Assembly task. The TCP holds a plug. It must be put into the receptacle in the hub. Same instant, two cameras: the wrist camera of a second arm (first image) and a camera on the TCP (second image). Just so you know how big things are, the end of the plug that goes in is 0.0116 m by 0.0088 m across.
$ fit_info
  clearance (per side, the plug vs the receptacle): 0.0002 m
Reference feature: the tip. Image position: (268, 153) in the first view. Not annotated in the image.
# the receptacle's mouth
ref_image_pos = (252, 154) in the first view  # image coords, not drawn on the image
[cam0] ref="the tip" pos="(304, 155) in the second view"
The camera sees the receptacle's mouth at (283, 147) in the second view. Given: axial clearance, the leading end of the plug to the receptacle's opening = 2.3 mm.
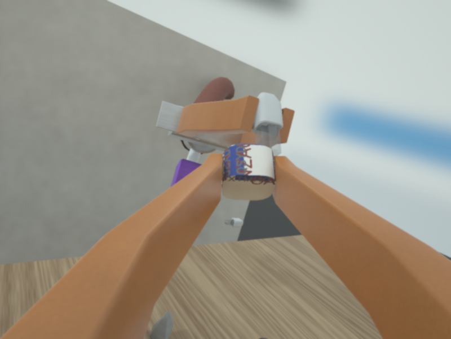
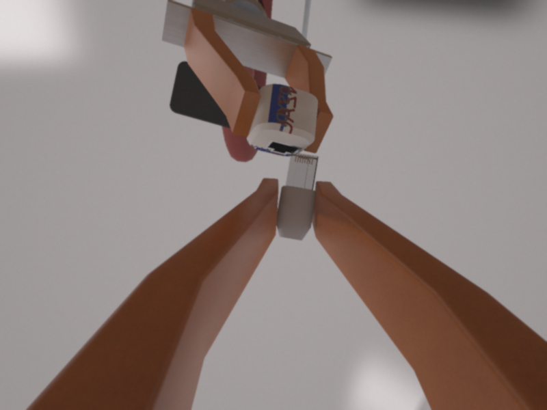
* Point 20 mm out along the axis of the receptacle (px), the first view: (251, 124)
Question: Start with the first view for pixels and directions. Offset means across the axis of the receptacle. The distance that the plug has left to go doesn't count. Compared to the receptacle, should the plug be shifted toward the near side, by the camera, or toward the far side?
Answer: Toward the near side, 4.0 mm.
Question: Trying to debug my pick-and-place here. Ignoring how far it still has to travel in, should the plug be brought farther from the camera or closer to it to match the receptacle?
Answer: Closer
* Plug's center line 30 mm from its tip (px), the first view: (265, 106)
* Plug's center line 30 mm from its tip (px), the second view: (292, 224)
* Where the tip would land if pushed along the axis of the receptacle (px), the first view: (269, 157)
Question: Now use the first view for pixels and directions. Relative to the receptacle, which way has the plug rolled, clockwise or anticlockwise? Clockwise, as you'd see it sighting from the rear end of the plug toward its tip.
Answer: Anticlockwise
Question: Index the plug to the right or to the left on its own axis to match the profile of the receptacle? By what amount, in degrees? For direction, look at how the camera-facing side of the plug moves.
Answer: Left, 19 deg
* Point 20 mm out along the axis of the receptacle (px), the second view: (278, 192)
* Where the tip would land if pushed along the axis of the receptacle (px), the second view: (304, 150)
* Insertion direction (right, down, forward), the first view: [0.00, 0.86, -0.51]
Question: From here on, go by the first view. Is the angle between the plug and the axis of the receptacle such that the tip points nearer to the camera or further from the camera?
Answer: Further
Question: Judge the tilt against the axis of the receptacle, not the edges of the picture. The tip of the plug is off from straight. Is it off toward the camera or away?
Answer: away
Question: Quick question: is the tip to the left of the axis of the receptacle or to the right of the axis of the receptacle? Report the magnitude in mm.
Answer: Right, 8.5 mm
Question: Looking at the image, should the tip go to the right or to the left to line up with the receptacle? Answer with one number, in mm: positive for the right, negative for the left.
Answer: -8.5
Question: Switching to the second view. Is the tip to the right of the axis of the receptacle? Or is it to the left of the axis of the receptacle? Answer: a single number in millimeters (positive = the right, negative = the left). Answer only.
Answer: 9.4
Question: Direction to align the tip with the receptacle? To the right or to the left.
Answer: Left
